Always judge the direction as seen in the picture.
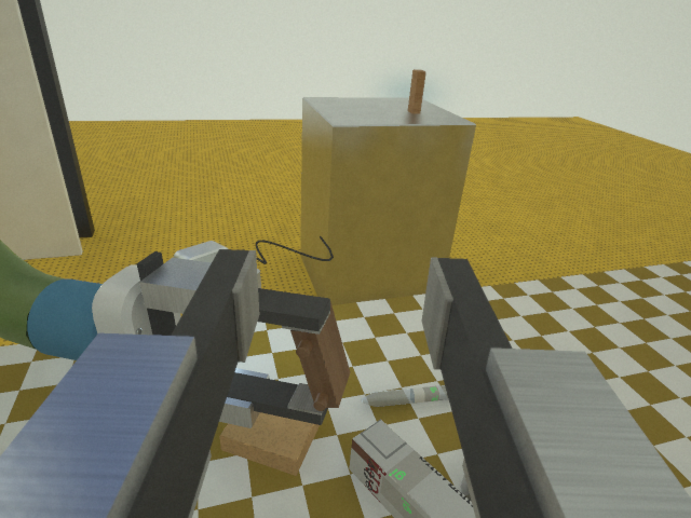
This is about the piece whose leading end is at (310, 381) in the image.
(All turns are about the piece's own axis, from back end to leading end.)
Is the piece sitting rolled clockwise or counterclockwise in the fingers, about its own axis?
counterclockwise

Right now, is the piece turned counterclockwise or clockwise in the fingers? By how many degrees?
13.6° counterclockwise
